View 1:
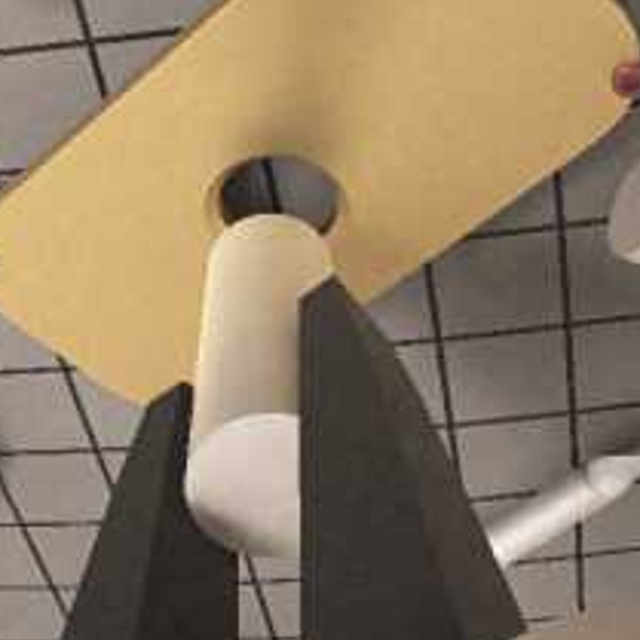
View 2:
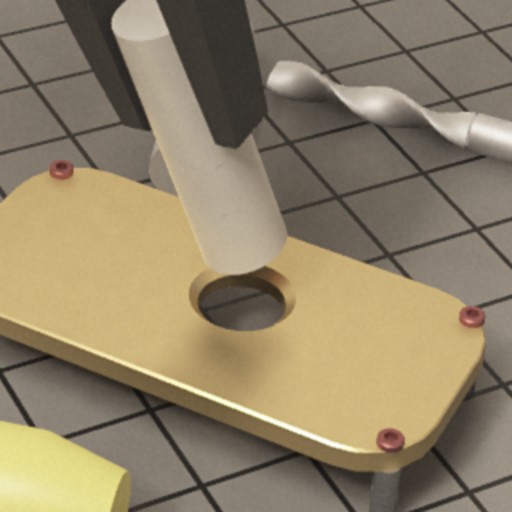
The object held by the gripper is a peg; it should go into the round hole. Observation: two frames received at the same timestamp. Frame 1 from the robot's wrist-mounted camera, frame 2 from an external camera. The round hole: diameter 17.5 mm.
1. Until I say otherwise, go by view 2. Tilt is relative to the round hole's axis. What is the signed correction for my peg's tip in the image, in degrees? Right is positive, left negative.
-19°
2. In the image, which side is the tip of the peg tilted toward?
Right
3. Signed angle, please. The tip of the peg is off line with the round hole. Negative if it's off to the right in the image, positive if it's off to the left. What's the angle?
-19°
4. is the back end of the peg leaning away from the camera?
no
